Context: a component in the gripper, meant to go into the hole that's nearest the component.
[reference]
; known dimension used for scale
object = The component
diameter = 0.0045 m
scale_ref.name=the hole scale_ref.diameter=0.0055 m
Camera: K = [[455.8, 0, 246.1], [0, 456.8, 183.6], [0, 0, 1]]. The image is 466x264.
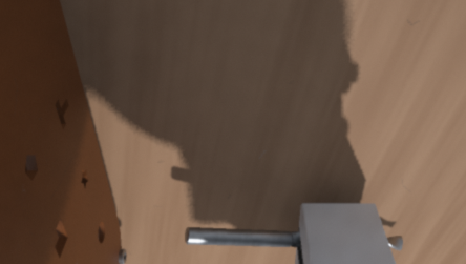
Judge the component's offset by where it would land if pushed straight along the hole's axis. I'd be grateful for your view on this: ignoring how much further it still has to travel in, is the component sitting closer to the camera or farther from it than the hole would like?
farther
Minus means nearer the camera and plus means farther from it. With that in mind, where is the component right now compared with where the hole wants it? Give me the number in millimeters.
+1.8 mm
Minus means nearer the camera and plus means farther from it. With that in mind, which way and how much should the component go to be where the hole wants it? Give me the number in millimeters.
-1.8 mm
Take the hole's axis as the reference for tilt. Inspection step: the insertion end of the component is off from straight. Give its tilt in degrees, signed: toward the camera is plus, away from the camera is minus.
17°
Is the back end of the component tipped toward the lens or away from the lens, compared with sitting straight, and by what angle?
Away from the lens, 17°
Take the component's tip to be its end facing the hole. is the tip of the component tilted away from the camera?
no
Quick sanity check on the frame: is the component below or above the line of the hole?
Below
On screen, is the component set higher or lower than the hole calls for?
lower
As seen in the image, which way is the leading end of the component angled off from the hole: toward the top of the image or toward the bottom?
top
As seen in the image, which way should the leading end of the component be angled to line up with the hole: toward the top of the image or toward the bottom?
bottom
